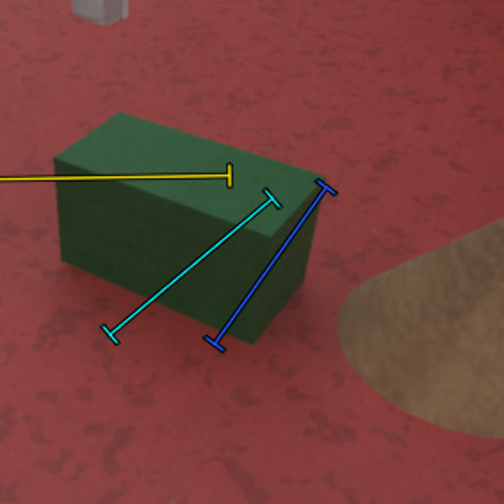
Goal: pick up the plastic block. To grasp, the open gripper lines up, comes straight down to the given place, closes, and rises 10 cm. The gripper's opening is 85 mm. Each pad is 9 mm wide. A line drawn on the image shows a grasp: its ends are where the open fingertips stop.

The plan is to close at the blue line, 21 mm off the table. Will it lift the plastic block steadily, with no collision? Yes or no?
Yes
